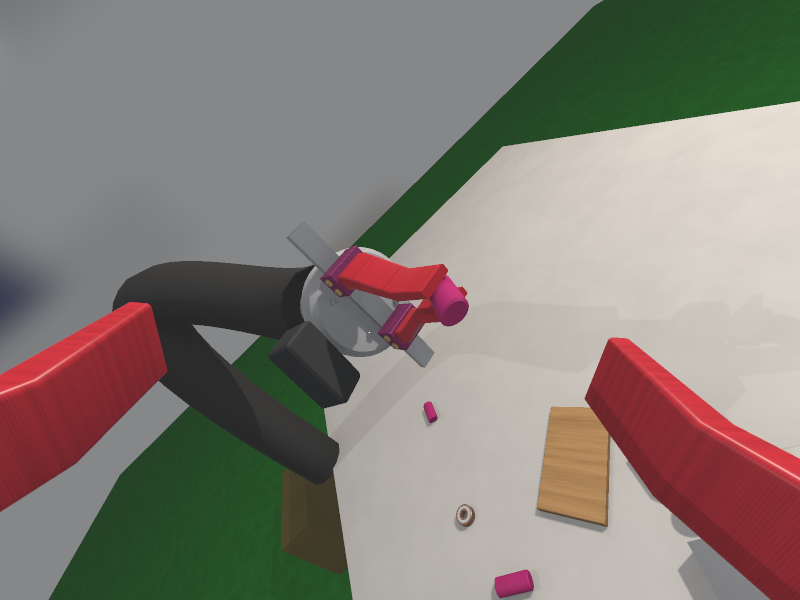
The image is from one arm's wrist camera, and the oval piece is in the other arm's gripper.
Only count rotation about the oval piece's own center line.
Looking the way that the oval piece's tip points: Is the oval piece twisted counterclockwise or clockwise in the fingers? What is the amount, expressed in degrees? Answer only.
10.6° clockwise

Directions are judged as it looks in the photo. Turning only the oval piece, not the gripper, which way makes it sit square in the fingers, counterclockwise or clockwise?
clockwise

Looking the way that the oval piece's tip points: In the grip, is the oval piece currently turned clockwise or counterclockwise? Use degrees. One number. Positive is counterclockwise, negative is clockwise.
-10.6
